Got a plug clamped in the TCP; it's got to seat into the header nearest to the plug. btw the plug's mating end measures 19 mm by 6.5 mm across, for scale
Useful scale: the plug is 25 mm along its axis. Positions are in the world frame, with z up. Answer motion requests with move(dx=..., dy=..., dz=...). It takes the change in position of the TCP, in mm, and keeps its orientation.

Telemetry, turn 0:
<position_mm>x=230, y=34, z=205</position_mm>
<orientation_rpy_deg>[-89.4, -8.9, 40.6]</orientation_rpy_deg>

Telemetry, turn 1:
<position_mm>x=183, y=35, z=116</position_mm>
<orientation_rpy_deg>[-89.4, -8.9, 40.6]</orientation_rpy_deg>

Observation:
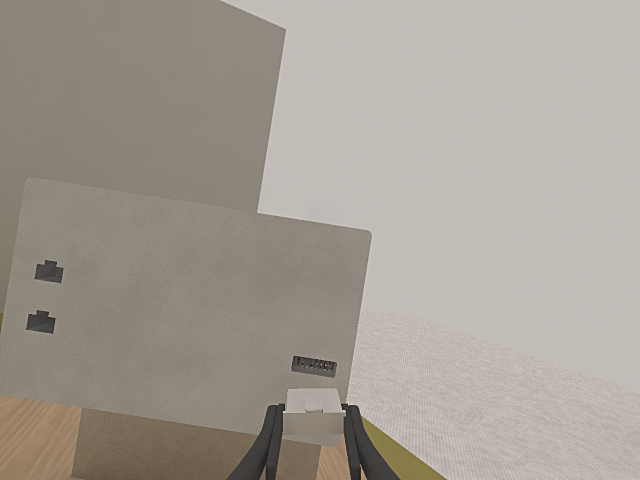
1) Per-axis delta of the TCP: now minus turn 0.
x=-47, y=1, z=-89
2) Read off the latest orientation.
[-89.4, -8.9, 40.6]
